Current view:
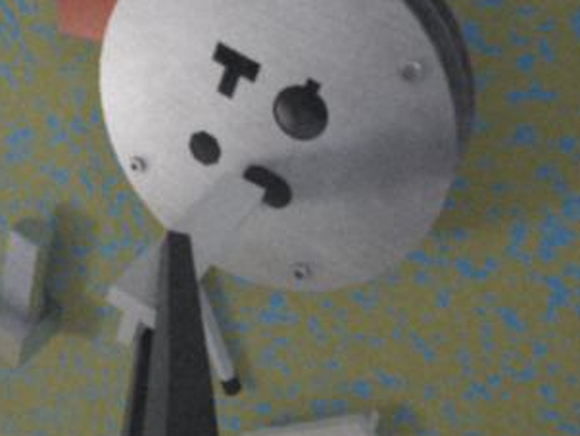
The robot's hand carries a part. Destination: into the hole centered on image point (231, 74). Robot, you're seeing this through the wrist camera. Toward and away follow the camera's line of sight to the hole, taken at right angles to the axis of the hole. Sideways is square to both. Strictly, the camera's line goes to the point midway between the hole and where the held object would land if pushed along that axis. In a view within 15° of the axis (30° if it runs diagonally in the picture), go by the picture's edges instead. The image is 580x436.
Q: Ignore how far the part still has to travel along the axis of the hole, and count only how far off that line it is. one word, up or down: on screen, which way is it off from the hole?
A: down
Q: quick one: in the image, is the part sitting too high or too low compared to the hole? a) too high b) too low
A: b
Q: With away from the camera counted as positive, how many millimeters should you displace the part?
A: -25.3 mm
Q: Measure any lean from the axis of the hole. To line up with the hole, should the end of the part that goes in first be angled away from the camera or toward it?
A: toward
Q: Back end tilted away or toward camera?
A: toward
